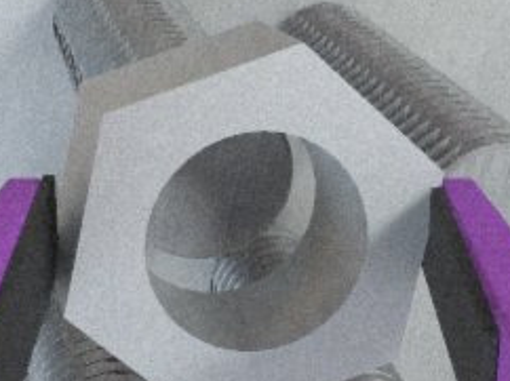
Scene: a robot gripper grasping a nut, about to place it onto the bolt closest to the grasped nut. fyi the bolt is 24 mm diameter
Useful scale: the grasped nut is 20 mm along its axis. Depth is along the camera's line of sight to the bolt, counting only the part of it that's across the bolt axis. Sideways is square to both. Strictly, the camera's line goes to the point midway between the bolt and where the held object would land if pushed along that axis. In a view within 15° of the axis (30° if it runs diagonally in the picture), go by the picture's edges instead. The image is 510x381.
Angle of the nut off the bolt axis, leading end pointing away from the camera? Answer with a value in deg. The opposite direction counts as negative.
6

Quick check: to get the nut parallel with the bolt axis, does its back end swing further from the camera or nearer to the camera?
Further

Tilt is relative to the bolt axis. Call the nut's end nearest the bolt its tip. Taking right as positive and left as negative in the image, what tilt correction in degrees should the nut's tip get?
3°
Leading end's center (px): (218, 196)
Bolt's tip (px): (207, 178)
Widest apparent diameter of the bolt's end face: 170 px
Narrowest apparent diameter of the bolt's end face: 155 px
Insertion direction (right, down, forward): [-0.23, -0.36, 0.91]
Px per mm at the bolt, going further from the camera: 7.2
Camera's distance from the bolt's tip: 16.4 cm
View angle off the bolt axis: 24°
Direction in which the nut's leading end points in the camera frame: [-0.23, -0.25, 0.94]
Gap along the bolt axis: 6 mm
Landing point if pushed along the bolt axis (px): (207, 178)
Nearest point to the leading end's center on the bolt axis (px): (218, 196)
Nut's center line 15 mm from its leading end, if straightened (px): (246, 243)
